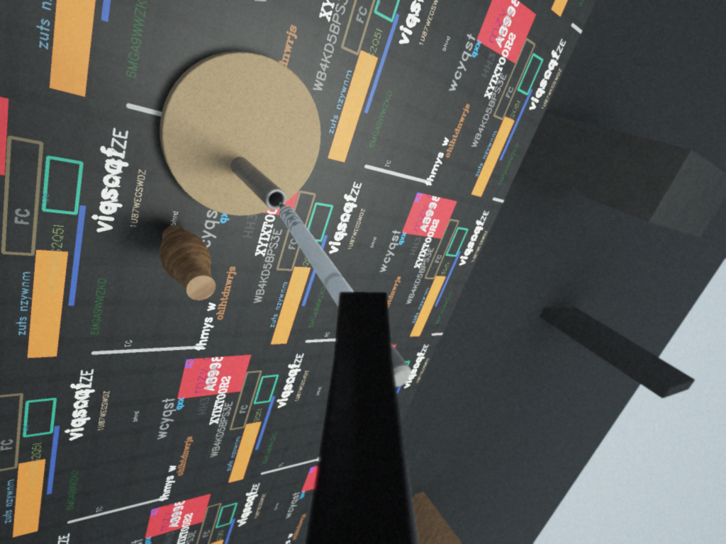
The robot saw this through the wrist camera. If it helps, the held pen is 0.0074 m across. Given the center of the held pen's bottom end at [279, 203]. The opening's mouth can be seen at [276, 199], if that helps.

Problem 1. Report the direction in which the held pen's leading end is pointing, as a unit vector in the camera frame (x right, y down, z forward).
[-0.40, -0.47, 0.79]

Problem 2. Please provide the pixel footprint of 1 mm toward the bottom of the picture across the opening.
1.8

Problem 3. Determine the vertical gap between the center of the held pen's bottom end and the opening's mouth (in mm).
4.9

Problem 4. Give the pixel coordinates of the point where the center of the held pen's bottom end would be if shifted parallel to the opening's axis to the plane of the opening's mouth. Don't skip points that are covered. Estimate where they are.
[276, 199]

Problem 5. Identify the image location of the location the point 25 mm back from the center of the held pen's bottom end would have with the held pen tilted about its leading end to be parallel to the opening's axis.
[300, 221]

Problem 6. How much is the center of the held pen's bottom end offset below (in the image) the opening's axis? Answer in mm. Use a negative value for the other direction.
+0.1

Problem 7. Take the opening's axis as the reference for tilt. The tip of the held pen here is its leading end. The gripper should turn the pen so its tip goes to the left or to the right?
So the tip goes to the left.
